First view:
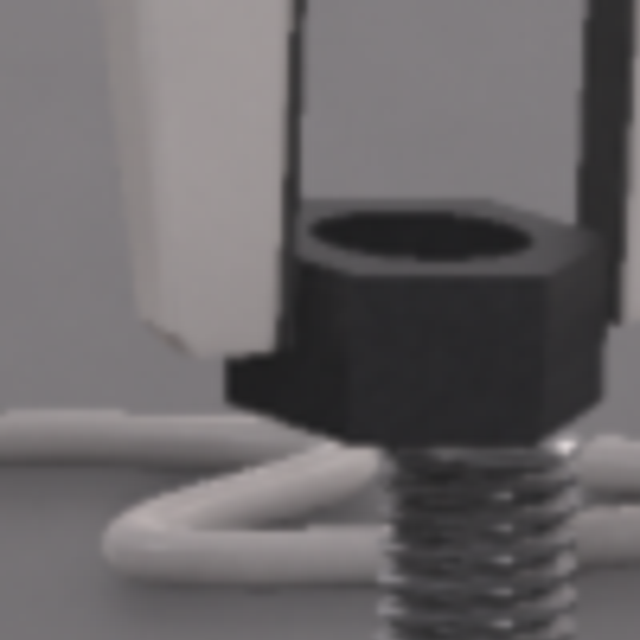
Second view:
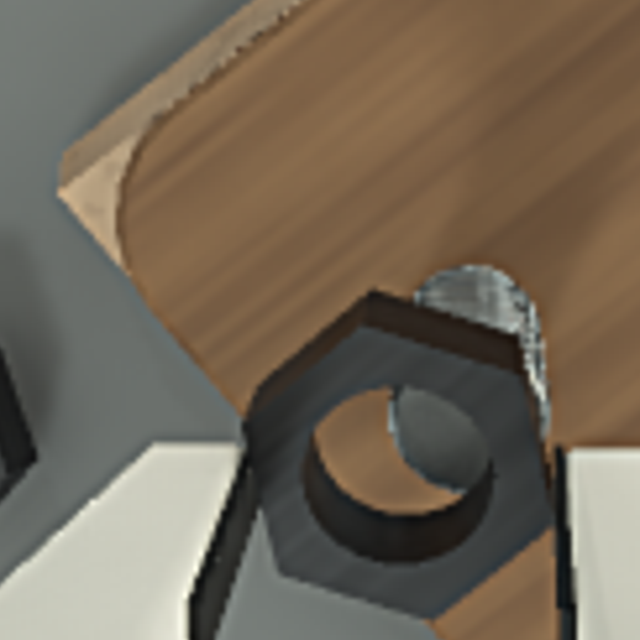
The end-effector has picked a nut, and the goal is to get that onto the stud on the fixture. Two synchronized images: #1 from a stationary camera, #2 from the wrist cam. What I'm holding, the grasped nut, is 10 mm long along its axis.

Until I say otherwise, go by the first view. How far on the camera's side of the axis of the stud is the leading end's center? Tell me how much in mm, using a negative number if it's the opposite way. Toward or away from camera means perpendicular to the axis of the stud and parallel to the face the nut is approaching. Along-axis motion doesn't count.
2.4
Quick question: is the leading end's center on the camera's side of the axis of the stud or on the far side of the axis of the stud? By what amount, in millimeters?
Camera's side, 2.4 mm
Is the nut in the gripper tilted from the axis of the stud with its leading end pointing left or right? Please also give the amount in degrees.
0 deg
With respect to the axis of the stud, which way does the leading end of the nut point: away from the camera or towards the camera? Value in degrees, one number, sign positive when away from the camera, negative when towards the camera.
3
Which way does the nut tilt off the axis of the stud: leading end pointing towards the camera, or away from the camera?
Away
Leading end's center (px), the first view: (415,406)
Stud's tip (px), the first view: (482,431)
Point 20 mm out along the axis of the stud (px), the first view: (494,93)
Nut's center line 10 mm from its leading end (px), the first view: (421,238)
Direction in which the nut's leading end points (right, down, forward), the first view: [-0.08, 0.95, 0.28]
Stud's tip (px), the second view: (469,421)
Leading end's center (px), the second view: (405,431)
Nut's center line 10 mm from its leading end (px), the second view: (398,476)
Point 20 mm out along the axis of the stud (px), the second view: (469,503)
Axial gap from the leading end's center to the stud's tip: 1.8 mm
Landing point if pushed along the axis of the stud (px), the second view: (406,424)
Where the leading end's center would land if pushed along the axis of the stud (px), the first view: (413,437)
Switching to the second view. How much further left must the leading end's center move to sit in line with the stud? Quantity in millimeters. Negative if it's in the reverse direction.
-4.6
